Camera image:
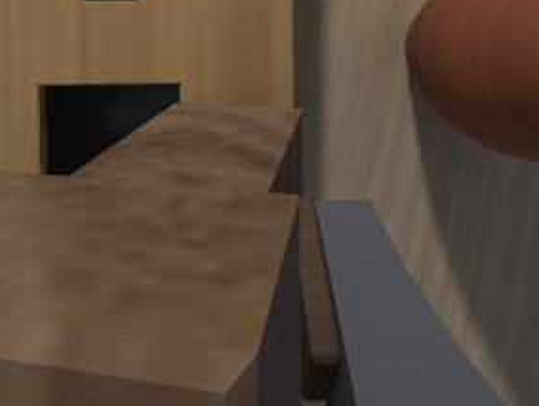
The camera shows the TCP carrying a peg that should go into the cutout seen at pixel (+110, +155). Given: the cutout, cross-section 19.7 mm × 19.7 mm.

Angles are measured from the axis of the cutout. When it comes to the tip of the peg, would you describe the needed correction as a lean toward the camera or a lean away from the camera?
Toward

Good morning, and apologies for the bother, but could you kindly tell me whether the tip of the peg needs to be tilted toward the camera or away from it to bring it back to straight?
Toward

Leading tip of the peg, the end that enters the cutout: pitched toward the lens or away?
Away

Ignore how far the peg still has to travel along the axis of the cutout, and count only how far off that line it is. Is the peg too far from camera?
Yes

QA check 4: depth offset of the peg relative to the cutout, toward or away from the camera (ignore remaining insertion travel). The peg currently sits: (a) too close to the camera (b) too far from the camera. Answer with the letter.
b

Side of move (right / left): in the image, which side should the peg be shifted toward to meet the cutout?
Left

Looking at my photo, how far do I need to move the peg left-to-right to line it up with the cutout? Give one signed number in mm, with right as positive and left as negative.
-17 mm

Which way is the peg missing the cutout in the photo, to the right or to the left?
It's missing it to the right.

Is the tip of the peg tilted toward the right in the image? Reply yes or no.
yes

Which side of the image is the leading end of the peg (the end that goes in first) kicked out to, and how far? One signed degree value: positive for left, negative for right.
-15°

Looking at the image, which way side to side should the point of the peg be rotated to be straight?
Left
